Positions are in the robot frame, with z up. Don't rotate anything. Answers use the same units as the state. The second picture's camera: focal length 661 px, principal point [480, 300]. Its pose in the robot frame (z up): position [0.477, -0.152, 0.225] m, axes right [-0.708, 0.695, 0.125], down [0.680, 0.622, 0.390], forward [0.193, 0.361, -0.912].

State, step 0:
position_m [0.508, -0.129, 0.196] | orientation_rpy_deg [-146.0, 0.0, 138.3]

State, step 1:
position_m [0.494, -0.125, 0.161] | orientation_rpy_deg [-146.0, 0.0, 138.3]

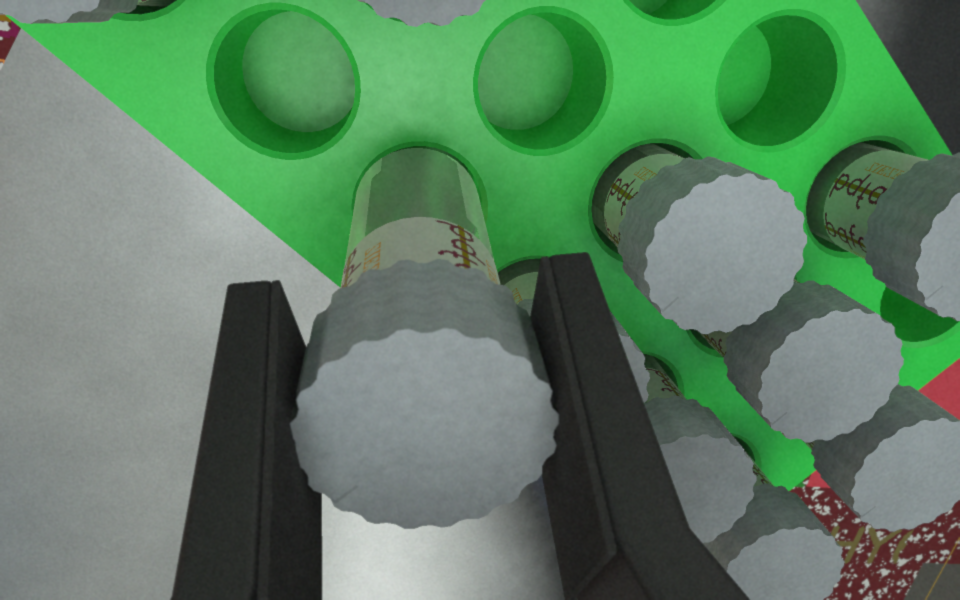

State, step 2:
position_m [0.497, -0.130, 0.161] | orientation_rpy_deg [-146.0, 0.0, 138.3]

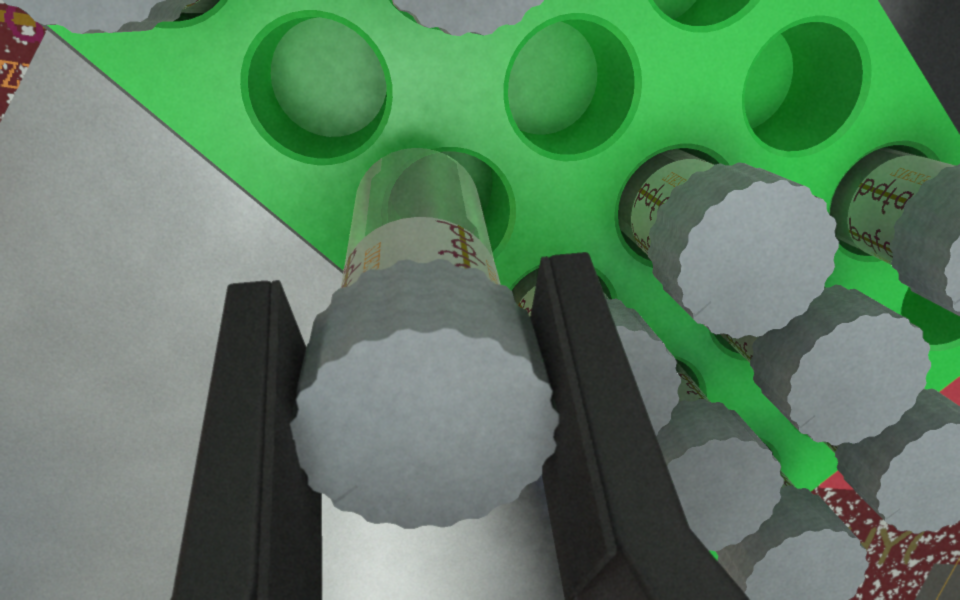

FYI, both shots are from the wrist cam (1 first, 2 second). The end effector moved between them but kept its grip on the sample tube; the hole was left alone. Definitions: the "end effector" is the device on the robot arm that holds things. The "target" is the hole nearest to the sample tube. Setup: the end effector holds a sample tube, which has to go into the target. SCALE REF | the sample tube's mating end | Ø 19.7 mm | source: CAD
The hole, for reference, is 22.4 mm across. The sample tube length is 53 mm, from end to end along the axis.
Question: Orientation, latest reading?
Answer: [-146.0, 0.0, 138.3]
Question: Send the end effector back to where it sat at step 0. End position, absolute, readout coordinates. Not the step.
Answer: [0.508, -0.129, 0.196]
